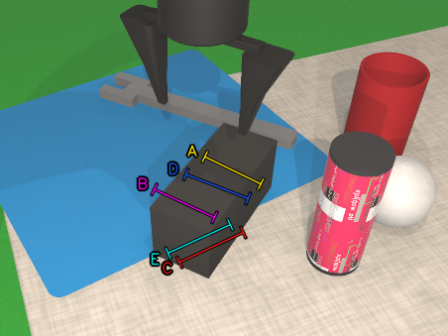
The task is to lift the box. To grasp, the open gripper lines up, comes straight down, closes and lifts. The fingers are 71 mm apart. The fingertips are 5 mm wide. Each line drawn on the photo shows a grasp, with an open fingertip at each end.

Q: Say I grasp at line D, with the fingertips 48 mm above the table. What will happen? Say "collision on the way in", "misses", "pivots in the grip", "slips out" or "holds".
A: holds
